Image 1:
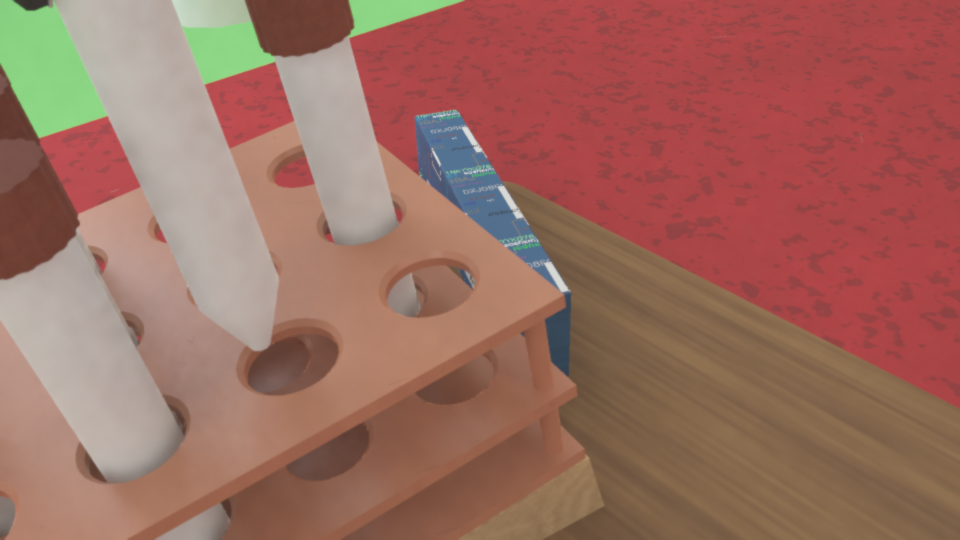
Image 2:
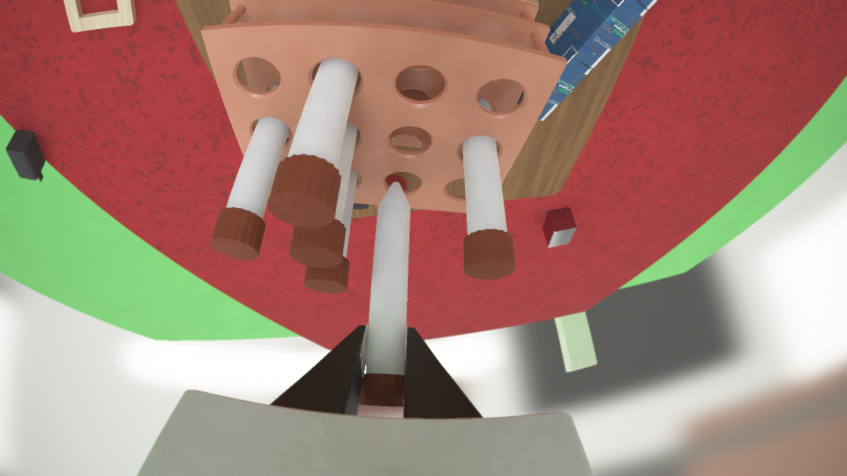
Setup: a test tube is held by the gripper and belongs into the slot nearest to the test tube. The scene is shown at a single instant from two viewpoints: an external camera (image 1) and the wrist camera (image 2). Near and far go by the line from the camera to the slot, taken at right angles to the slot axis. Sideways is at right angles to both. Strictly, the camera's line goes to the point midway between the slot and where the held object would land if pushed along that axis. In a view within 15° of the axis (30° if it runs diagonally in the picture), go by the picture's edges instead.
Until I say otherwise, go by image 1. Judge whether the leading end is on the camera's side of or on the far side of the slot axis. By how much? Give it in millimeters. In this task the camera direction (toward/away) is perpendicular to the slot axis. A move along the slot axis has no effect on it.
Far side, 3.4 mm
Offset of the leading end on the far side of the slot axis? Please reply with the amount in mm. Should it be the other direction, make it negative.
3.4
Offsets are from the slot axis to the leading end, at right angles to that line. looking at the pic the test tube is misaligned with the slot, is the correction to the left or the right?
to the right
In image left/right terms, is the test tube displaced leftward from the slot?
Yes
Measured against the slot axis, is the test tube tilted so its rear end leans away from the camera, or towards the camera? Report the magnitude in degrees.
0.0 deg
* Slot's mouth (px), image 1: (289, 355)
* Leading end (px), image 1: (260, 344)
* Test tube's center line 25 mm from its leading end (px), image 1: (221, 252)
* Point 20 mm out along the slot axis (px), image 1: (261, 284)
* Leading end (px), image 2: (396, 184)
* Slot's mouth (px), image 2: (403, 184)
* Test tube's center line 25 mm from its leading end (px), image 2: (393, 223)
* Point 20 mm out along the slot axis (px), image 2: (401, 214)
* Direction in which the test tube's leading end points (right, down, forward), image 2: [0.02, -0.88, 0.47]
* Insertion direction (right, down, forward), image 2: [0.02, -0.88, 0.47]
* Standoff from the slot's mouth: 3.1 mm
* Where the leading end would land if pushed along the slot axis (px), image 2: (396, 179)
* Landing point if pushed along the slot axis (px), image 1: (265, 354)
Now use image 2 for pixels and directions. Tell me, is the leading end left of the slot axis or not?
Yes
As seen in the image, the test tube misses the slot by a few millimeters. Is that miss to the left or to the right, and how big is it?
To the left, 3.9 mm
